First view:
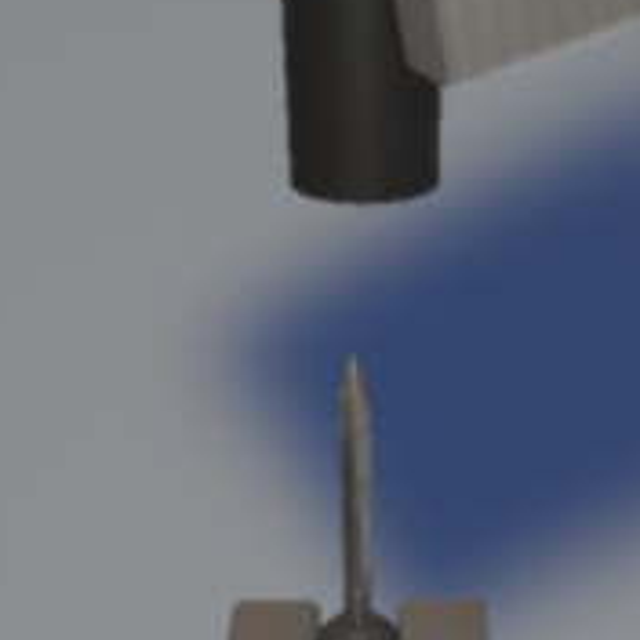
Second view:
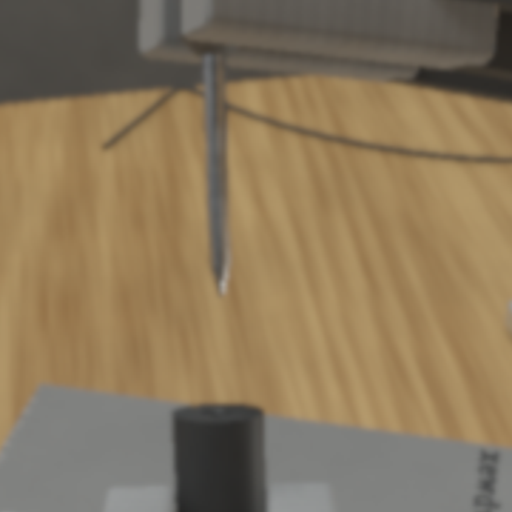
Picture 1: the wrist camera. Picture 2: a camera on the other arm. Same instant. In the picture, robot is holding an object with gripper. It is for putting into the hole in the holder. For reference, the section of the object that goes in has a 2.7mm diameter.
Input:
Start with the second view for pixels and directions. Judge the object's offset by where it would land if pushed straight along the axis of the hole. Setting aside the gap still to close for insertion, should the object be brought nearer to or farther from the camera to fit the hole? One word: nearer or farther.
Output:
nearer
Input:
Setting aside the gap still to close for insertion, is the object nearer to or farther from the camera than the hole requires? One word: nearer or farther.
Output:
farther
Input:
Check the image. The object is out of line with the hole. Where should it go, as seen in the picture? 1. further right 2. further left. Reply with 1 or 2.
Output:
2
